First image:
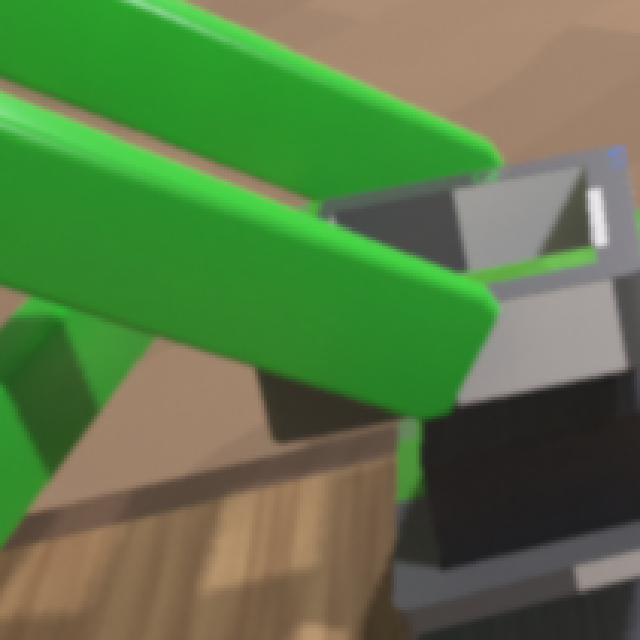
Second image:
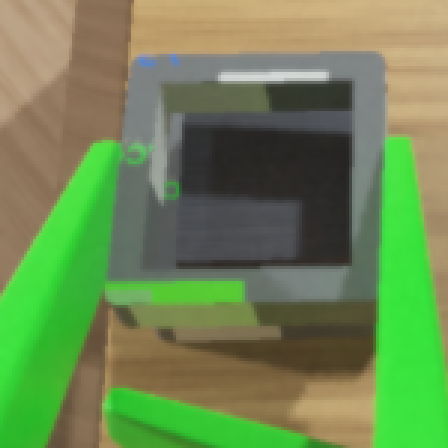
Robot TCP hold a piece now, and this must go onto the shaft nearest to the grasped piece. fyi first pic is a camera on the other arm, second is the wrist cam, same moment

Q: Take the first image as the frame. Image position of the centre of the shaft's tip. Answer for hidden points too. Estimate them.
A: (549, 362)

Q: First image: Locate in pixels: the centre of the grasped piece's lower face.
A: (474, 323)

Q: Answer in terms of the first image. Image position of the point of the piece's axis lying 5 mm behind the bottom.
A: (463, 271)

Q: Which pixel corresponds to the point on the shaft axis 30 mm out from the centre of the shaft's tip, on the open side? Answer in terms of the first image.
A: (487, 55)

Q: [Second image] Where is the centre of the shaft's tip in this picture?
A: (271, 171)

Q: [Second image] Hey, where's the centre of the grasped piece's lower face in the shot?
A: (260, 199)

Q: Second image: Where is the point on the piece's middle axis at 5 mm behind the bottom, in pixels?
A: (255, 182)

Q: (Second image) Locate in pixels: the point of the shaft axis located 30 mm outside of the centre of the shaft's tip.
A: (261, 57)

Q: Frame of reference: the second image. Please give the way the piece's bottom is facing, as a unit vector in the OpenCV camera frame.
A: [0.01, 0.55, 0.83]

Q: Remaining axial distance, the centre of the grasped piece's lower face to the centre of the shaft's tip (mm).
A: 5.0 mm

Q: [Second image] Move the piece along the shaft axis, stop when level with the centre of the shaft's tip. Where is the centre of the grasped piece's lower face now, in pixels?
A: (261, 215)

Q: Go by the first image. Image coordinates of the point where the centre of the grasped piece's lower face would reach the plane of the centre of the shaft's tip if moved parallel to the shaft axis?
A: (484, 371)

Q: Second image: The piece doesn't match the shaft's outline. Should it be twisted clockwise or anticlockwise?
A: anticlockwise

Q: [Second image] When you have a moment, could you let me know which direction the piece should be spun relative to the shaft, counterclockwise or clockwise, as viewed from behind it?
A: Counterclockwise

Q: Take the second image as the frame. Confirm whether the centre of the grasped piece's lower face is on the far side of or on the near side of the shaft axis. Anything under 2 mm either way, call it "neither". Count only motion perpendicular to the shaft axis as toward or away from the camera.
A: Near side

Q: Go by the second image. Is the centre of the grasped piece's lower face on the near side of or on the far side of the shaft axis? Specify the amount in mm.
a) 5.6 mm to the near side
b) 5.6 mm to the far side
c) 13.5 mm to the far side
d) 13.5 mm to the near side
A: a

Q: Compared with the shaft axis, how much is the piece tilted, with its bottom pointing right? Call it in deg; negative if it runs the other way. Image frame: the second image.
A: +4

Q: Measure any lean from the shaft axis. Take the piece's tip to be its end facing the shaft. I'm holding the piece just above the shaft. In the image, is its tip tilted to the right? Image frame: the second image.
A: Yes
